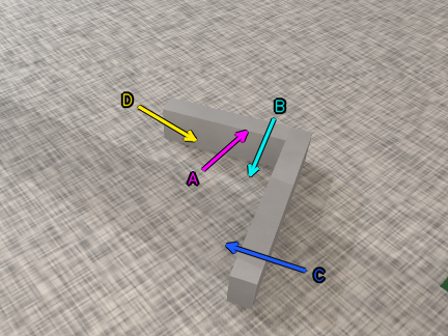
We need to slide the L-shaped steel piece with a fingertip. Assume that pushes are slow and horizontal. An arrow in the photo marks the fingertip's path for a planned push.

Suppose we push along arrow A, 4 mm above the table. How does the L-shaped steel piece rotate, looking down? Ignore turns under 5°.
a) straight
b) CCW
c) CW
c
